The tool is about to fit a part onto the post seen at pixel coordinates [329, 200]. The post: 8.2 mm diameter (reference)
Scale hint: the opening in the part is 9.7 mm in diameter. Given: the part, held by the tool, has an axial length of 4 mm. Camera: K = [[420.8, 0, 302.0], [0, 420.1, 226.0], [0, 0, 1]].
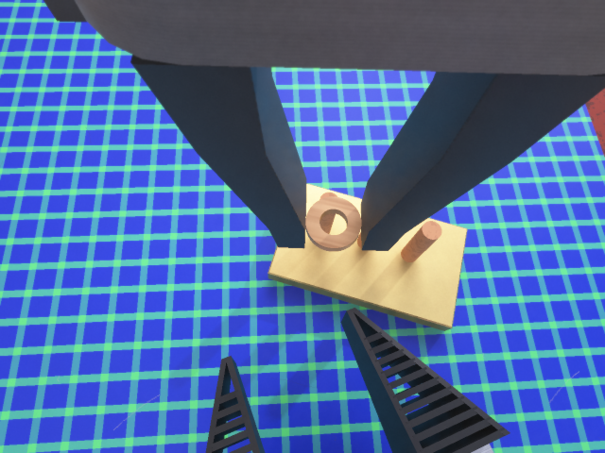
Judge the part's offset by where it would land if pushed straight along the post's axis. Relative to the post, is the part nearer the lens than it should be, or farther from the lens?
Nearer
